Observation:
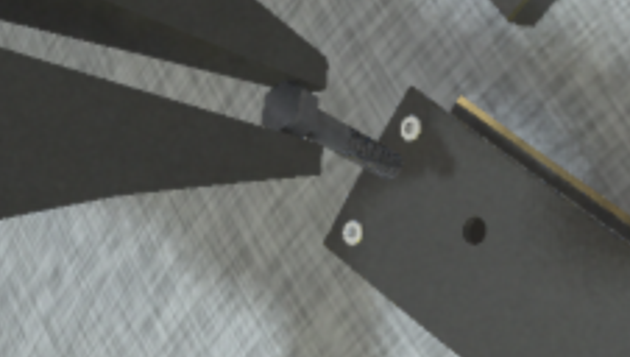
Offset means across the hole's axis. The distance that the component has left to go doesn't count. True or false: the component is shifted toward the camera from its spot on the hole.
True

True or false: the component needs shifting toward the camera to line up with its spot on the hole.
False

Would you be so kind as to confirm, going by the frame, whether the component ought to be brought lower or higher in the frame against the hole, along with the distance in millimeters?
Lower, 7 mm

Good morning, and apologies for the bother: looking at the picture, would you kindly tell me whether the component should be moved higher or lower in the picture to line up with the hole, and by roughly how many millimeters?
Lower, by 7 mm

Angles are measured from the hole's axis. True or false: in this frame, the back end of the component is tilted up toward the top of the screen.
True

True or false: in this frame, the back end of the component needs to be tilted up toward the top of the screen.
False
